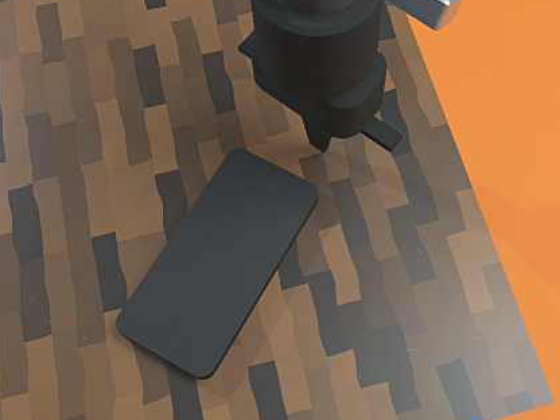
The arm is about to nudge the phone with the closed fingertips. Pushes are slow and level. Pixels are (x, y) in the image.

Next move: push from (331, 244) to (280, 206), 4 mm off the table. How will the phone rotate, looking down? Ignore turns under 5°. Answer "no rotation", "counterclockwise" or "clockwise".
counterclockwise
